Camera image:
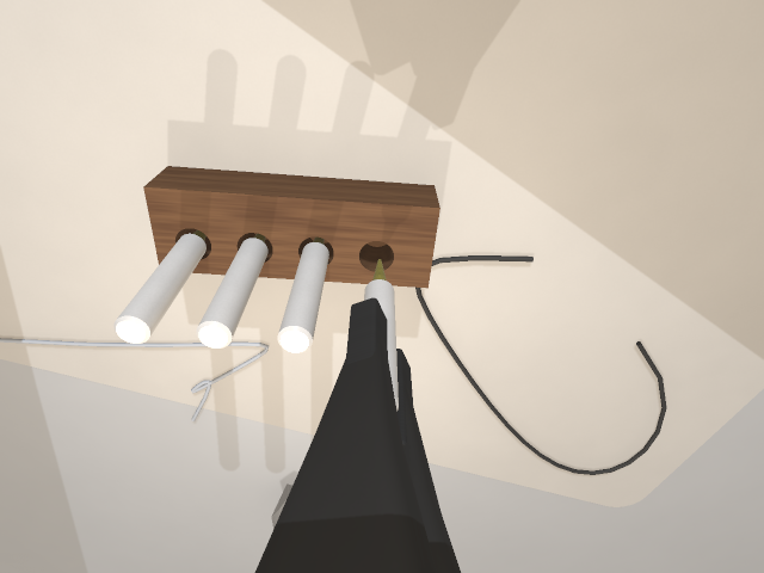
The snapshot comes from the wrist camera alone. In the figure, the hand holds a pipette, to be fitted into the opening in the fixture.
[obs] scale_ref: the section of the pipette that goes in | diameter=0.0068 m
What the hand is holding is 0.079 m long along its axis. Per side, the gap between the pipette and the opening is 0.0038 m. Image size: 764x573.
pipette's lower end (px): (379, 260)
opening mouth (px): (376, 256)
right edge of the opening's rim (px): (394, 256)
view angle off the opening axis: 29°
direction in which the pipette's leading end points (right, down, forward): [0.00, -0.54, 0.84]
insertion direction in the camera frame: [0.00, -0.54, 0.84]
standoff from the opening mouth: 3.2 mm
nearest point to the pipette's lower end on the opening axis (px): (376, 260)
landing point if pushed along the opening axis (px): (379, 256)
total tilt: 0°
